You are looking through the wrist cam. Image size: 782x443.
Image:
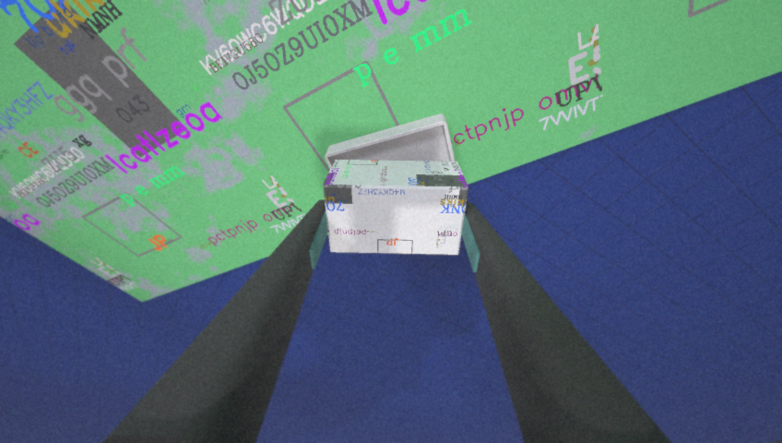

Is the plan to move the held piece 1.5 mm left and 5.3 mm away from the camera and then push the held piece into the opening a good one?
No. That move goes the wrong way. Swing the held piece's tail end 9 degrees away from the camera, pivoting on its leading end. Twist it 18 degrees counterclockwise, as seen from its tail end. Move the held piece 1.5 mm left and 5.3 mm toward the camera. Then slide it straight in.

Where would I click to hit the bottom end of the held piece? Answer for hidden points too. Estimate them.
(395, 191)

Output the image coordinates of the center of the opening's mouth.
(393, 171)

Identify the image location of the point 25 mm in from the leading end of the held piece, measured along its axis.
(394, 217)

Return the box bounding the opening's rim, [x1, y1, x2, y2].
[327, 124, 456, 209]

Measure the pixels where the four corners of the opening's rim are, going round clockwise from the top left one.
(327, 157), (443, 124), (456, 185), (353, 209)

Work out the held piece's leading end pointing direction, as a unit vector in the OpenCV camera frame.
[0.02, -0.52, 0.85]

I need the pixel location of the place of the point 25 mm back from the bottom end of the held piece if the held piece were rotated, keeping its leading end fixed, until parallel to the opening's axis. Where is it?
(393, 224)

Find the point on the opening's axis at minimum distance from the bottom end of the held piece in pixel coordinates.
(392, 182)
